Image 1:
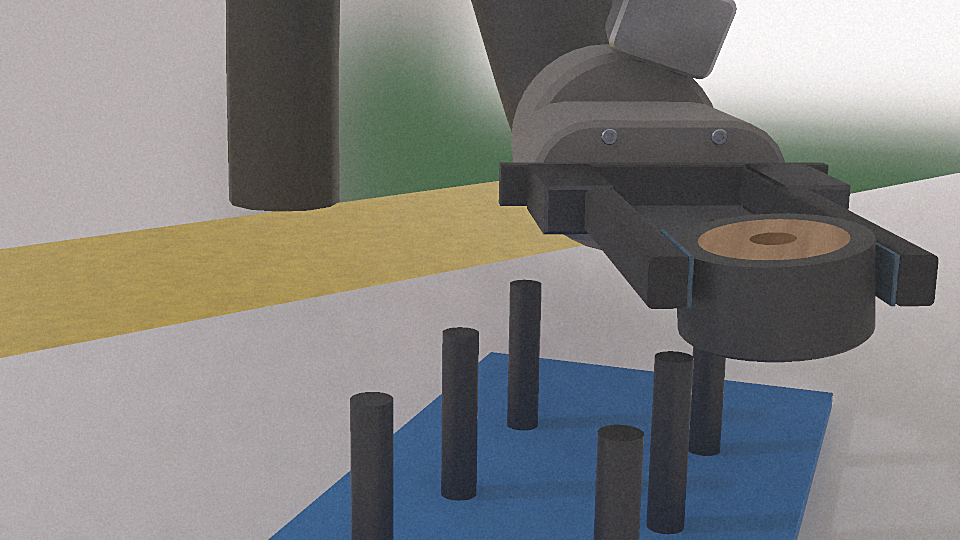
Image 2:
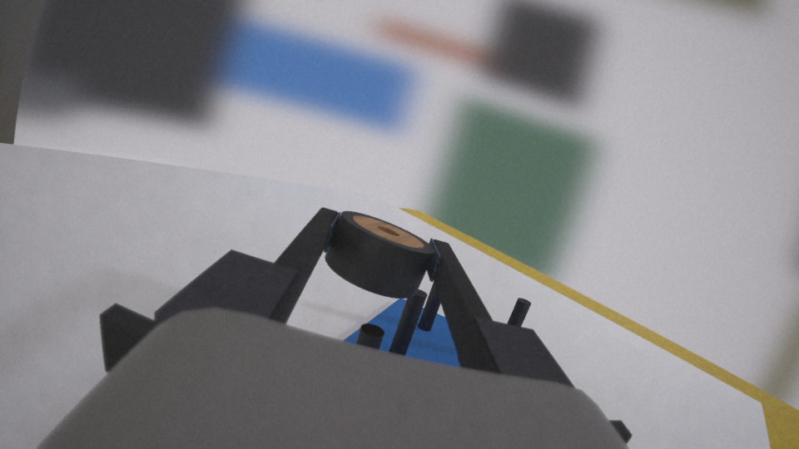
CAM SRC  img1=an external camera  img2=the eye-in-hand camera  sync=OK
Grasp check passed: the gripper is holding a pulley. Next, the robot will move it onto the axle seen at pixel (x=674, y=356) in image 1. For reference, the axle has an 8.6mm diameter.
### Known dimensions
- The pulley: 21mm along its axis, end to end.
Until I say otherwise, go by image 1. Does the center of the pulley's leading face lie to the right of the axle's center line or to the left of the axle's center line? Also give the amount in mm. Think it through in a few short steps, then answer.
Lower end at [774, 328], axle at [674, 356]
Gap along the axis ≈ 4.6 mm
Pushed straight on, it lands at [773, 348]
Its miss has a component of 98.5 px to the right
Scale that way ≈ 4.55 px/mm
Offset = 98.5 / 4.55 = 21.6 mm
So: 21.6 mm right

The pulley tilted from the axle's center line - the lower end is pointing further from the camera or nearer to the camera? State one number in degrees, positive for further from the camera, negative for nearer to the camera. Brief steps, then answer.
If it were straight, the pulley would be seen about 74° from end-on
It's seen about 70° from end-on
Its upper end leans 74 - 70 = 4° nearer to the camera, so its lower end points further from the camera
So: 4

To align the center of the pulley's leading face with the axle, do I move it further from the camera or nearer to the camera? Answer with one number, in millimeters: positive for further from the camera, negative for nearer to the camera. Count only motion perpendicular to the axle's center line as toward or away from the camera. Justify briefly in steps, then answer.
Image 1: lower end at [774, 328], axle at [674, 356]
Image 2: lower end at [370, 274], axle at [418, 292]
Let g be the gap along the axis, d the offset away from image 1's camera, and s the offset to the right in image 1
s ≈ 21.7 mm
In image 1 it looks 7.7 mm out along the axis: 0.96 g + 0.29 d - 0.01 s = 7.7
In image 2 it looks 0.5 mm out along the axis: 0.93 g - 0.36 d + 0.03 s = 0.5
Solving: g = 4.6 mm, d = 12.2 mm
So: -12.2
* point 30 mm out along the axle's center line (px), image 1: [681, 223]
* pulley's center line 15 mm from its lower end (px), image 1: [773, 265]
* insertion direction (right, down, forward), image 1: [-0.02, 0.97, 0.24]
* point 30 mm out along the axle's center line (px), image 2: [438, 232]
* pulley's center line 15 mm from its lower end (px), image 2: [383, 244]
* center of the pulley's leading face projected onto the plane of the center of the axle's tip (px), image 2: [367, 283]

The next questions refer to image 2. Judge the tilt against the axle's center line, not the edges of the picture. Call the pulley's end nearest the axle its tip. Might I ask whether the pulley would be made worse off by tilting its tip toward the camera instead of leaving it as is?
Yes

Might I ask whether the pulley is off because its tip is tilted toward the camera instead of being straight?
Yes
